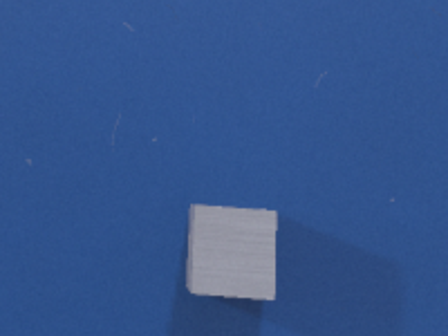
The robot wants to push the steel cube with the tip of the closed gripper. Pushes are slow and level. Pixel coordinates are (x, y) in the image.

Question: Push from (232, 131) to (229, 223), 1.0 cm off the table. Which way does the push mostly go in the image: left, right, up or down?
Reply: down

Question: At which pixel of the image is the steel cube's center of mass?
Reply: (230, 249)

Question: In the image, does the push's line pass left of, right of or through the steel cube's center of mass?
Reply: Through it

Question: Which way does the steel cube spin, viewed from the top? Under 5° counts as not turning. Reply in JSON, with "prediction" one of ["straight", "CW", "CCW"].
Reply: {"prediction": "straight"}
